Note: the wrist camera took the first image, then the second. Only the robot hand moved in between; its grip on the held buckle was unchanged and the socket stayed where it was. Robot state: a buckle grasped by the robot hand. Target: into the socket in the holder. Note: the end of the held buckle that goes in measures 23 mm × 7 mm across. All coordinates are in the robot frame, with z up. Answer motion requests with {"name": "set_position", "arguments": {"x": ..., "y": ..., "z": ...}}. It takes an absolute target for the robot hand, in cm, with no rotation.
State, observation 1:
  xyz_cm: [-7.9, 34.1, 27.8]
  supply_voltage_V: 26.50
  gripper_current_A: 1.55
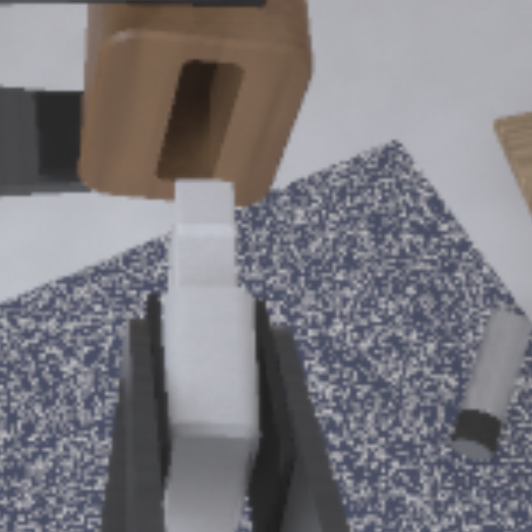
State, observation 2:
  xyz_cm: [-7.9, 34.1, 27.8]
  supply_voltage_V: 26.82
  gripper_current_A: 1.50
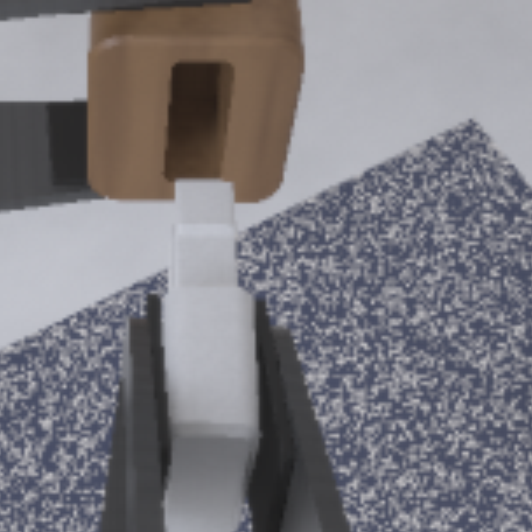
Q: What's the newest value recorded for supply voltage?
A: 26.82 V
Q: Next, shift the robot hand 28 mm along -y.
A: {"name": "set_position", "arguments": {"x": -7.9, "y": 31.3, "z": 27.8}}
